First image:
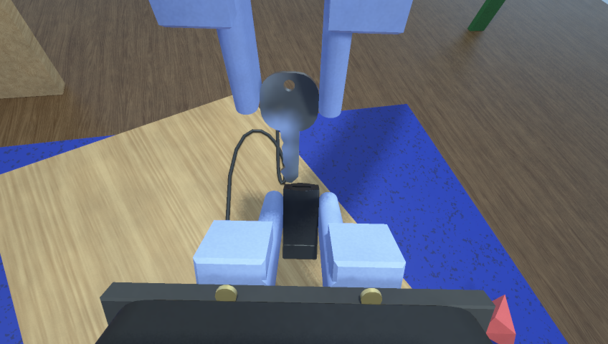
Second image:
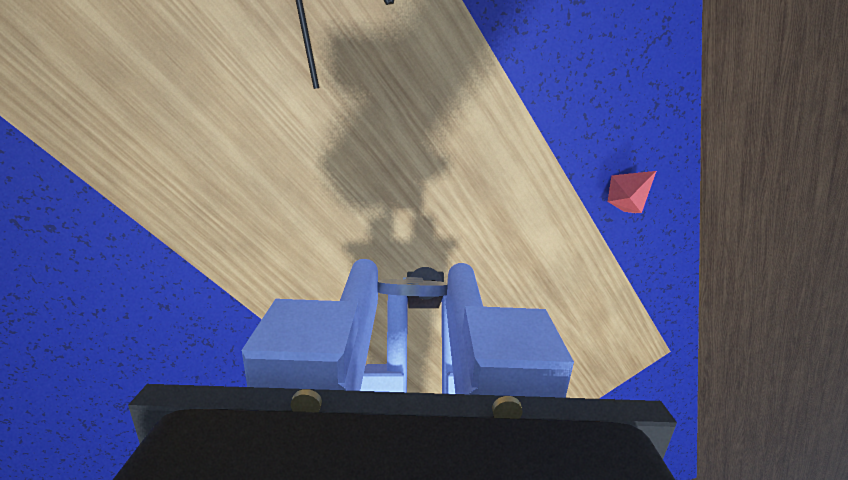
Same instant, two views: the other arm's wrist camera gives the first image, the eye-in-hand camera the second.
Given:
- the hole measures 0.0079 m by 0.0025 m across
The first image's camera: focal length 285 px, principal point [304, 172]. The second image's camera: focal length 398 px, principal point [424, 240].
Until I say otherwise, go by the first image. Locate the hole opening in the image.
[301, 186]

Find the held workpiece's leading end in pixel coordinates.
[289, 181]

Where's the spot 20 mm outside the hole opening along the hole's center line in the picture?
[302, 139]

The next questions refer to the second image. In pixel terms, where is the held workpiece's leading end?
[412, 279]

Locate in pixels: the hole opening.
[425, 282]

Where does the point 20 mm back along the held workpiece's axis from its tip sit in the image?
[412, 283]

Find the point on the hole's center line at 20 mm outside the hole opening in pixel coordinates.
[427, 269]

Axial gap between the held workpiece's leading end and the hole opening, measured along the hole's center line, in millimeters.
2.1 mm

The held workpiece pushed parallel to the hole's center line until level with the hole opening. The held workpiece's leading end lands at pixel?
[412, 280]

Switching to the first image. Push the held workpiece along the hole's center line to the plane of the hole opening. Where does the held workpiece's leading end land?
[289, 185]

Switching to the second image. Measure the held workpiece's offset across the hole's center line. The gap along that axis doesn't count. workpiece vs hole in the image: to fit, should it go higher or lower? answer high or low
low

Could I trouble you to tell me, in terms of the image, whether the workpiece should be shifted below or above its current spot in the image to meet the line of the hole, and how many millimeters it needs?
Below, 0.8 mm

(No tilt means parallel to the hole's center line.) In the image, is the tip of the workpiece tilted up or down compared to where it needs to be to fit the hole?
up

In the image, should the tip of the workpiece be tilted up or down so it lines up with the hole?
down

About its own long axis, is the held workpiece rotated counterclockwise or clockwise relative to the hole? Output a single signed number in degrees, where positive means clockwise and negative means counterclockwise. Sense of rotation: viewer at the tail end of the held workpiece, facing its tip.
2

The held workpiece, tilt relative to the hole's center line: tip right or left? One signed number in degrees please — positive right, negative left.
0
